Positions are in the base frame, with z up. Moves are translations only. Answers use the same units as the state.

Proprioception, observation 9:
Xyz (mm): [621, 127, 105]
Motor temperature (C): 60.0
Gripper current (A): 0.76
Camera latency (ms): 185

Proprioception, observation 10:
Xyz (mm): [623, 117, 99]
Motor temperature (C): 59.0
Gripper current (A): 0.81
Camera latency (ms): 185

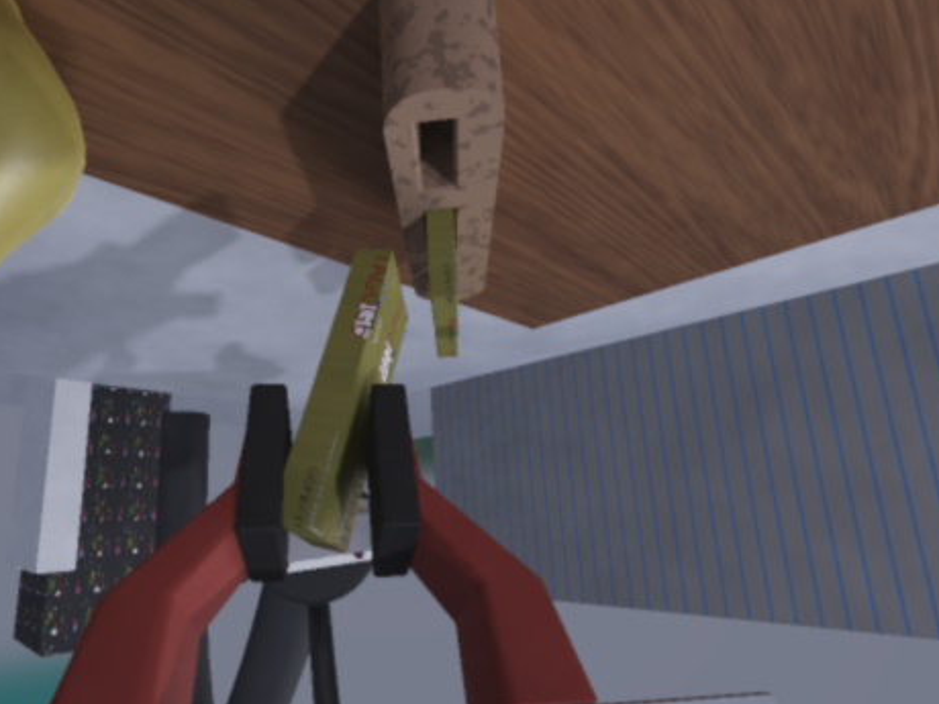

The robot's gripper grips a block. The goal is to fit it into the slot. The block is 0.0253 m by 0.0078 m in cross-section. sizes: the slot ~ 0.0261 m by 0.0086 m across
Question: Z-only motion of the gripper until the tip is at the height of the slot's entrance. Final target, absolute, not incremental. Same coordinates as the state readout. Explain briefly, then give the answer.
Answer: Now at [623, 117, 99]
Move by [0, 0, -32]
x: 623 + 0 = 623
y: 117 + 0 = 117
z: 99 - 32 = 67
=> [623, 117, 67]
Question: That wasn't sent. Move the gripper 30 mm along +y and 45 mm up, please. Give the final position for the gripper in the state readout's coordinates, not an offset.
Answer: [623, 147, 144]
